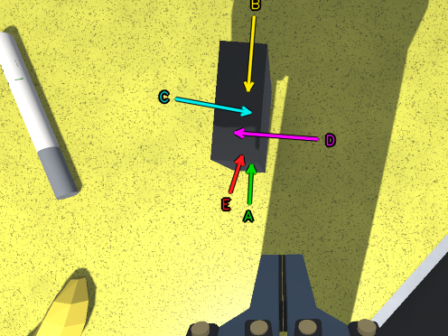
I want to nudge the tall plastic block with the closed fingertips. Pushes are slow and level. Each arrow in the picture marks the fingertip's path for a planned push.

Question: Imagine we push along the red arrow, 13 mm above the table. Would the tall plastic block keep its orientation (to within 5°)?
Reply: Yes.
